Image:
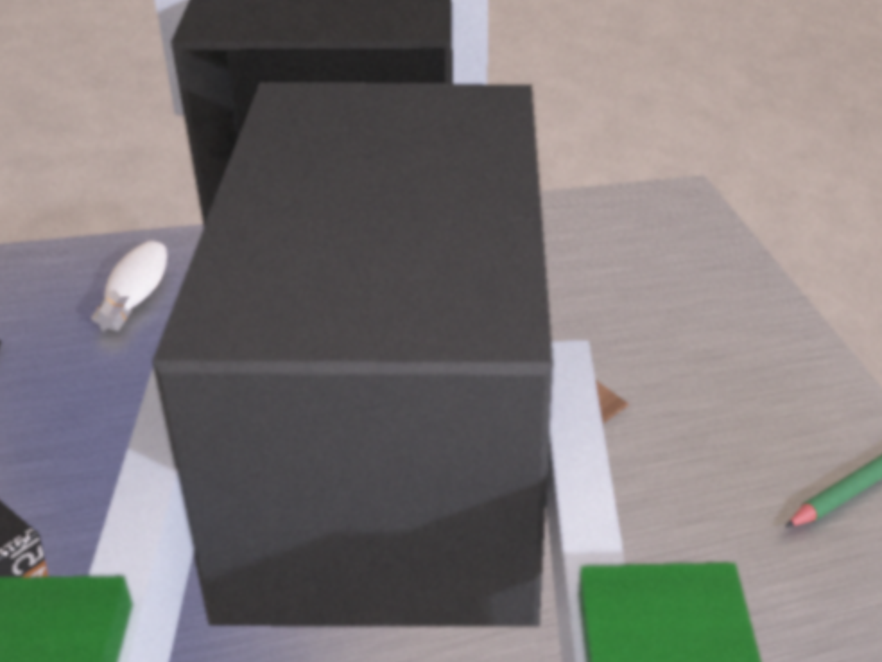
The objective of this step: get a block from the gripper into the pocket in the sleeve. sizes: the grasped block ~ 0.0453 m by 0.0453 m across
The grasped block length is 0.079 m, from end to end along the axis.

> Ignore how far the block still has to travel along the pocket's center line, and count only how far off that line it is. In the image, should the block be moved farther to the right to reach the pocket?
No
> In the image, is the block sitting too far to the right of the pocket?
Yes
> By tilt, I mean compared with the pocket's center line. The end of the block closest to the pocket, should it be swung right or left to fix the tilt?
It should be swung left.
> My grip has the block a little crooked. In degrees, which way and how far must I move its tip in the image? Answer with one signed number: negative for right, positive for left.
2°
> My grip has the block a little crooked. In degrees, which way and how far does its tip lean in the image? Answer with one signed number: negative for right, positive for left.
-2°
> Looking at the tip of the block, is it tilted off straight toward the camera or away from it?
Away
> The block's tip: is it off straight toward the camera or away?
Away, by 2°.
